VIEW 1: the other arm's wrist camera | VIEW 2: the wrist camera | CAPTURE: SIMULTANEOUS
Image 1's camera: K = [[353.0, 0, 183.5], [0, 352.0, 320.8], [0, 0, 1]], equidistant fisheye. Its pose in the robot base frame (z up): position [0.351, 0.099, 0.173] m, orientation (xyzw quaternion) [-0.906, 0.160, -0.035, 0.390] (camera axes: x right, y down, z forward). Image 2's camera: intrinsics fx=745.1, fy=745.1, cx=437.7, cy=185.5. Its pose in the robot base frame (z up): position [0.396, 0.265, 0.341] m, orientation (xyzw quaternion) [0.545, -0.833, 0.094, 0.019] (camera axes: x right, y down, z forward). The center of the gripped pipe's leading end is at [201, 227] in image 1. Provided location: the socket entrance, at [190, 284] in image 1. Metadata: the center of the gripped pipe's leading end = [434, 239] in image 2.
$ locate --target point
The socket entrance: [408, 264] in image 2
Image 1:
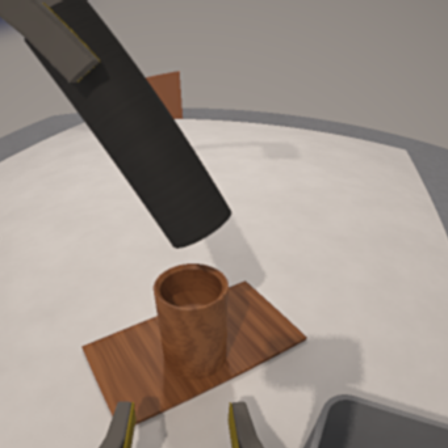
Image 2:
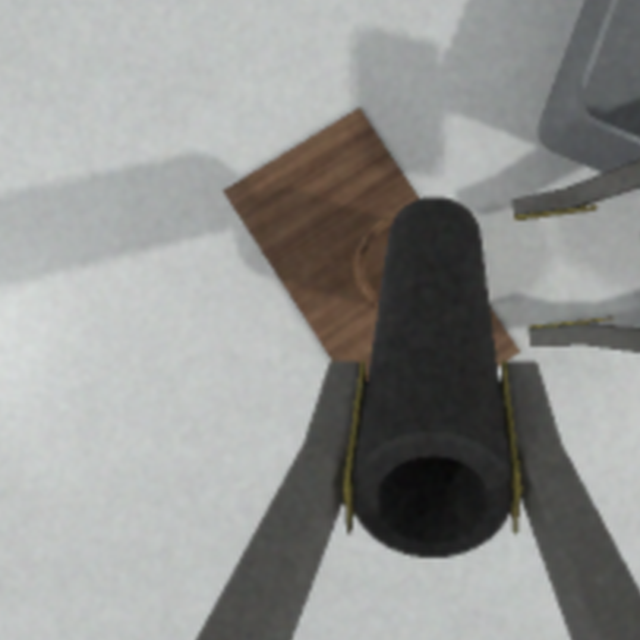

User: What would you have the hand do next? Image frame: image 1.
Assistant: Swing the gripped pipe's rear end 28° right and 11° towards the camera, pivoting on its tip. Shift the gripped pipe 6.5 mm left and 5.9 mm away from the camera. Then push it straight in.
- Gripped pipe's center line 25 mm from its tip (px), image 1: [171, 181]
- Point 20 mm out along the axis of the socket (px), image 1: [188, 251]
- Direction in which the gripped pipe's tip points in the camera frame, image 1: [0.53, 0.71, 0.46]
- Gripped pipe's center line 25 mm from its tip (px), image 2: [434, 275]
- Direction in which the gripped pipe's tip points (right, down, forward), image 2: [0.00, -0.36, 0.93]
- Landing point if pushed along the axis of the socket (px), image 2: [422, 245]
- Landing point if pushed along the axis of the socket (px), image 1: [203, 290]

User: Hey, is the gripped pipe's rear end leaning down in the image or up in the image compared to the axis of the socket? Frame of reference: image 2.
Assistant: Down

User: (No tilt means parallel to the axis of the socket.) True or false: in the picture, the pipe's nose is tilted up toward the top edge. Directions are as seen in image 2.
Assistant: True

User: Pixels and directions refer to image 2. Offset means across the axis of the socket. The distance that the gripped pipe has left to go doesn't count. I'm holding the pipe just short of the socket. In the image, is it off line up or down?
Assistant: up
